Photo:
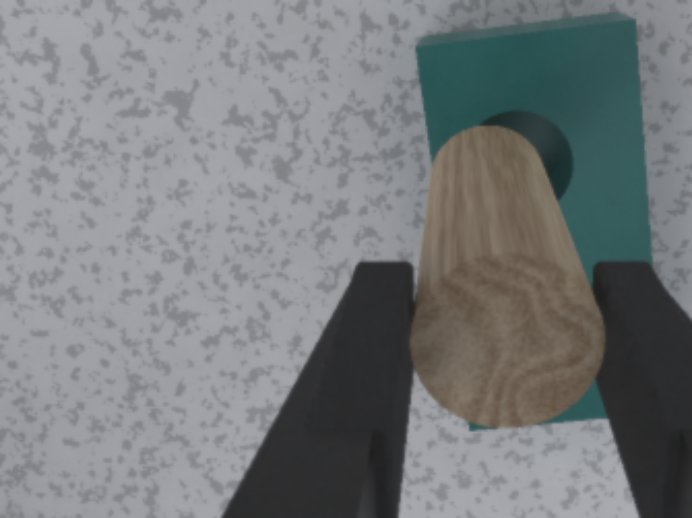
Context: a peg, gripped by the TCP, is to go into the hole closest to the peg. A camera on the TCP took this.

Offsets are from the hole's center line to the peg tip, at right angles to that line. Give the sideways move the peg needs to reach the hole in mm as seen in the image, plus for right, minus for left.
+6.5 mm
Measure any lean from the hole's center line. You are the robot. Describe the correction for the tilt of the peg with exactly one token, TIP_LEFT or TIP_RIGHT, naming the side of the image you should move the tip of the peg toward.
TIP_RIGHT
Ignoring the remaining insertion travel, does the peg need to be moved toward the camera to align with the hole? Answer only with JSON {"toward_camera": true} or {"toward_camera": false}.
{"toward_camera": false}
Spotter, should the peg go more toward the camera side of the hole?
No
